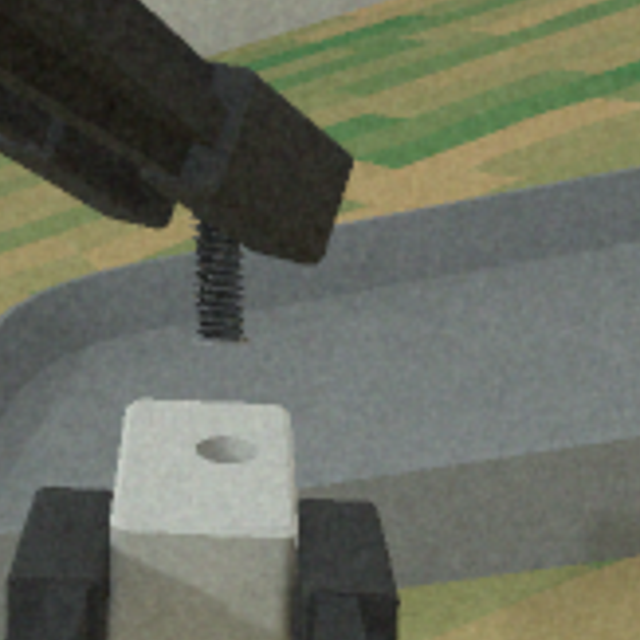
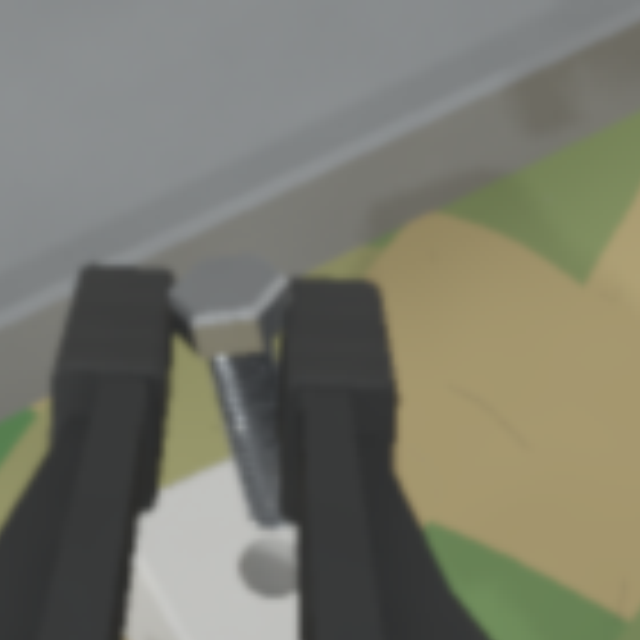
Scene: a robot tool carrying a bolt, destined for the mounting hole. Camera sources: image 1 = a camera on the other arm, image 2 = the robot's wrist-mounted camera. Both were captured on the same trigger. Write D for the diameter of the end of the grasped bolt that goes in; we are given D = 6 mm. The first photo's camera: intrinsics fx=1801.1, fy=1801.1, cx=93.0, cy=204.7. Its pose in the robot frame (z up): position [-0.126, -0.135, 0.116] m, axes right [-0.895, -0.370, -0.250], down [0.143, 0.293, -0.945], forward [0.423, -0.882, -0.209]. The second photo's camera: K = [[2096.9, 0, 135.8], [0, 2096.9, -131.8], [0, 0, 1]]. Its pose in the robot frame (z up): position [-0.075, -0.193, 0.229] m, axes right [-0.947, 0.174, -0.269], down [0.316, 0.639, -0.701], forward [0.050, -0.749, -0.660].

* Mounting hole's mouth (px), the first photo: (227, 450)
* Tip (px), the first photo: (220, 343)
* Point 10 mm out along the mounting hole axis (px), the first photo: (230, 360)
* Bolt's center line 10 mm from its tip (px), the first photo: (218, 243)
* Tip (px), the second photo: (278, 510)
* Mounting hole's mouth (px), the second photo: (272, 567)
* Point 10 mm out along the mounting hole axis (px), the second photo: (277, 506)
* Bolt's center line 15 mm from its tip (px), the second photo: (245, 373)
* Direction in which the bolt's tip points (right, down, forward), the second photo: [0.21, 0.90, 0.37]
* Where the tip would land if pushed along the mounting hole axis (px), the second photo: (272, 587)
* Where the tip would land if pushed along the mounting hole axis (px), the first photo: (216, 456)
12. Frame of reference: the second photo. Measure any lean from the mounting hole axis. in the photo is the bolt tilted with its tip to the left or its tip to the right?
right
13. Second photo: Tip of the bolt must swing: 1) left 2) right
1
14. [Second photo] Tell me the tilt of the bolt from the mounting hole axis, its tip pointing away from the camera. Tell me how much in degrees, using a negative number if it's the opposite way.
-16
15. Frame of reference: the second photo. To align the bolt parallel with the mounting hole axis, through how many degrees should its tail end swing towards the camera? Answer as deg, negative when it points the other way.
16
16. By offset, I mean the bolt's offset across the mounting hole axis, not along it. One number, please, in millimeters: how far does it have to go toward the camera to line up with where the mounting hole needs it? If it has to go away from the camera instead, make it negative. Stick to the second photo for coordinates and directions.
-2.0 mm
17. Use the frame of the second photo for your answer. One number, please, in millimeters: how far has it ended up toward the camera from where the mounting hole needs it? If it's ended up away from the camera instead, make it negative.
+2.0 mm
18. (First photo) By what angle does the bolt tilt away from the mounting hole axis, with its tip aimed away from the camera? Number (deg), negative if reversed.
-21
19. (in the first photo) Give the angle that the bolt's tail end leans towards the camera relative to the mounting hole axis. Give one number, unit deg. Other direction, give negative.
-21
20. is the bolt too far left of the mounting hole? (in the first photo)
yes
